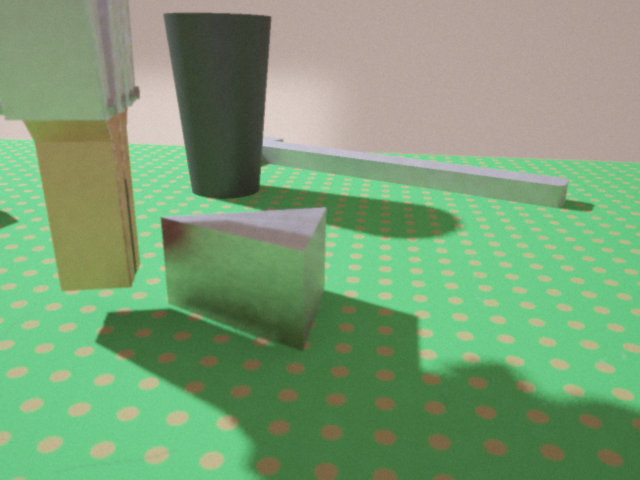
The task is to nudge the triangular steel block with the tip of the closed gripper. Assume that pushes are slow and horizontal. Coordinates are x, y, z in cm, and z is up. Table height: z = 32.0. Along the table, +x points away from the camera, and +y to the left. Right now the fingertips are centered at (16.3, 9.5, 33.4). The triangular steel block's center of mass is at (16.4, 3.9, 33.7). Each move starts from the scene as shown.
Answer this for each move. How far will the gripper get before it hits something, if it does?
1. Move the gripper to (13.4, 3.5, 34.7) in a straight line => About 1.2 cm
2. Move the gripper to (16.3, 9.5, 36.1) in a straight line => All the way
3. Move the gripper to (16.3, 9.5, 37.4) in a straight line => All the way
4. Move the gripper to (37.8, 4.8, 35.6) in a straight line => About 11.4 cm
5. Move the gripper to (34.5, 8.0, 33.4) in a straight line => About 10.8 cm
